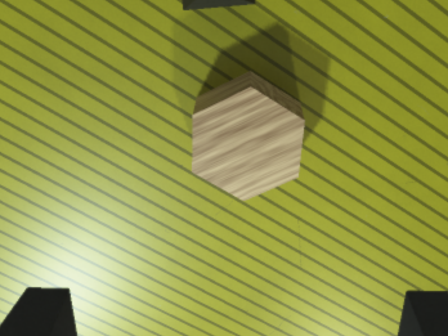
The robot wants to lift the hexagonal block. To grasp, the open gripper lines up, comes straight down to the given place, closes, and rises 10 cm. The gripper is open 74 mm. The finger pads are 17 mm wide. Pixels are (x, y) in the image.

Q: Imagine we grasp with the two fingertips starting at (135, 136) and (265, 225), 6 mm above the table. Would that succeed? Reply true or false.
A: false
